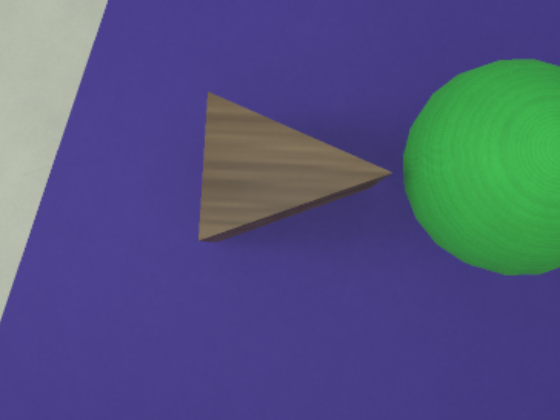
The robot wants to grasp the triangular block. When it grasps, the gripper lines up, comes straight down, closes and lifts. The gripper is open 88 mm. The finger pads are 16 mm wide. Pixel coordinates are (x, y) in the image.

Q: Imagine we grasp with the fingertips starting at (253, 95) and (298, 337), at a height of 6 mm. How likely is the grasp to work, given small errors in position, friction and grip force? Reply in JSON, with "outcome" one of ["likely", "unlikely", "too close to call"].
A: {"outcome": "likely"}
